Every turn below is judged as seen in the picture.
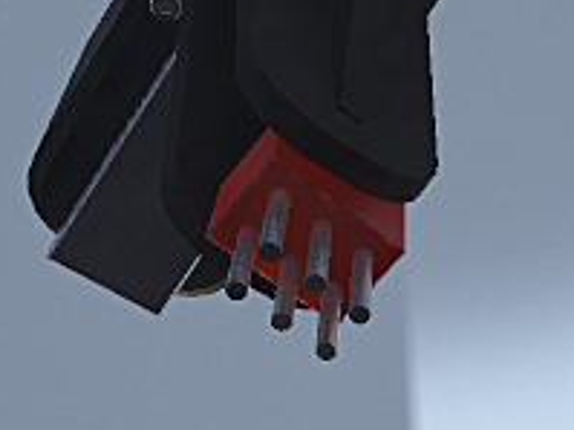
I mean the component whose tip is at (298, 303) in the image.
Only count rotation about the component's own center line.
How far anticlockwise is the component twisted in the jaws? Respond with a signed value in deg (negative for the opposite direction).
-4
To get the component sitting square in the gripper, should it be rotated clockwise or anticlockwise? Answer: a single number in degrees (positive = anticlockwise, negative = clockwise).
4
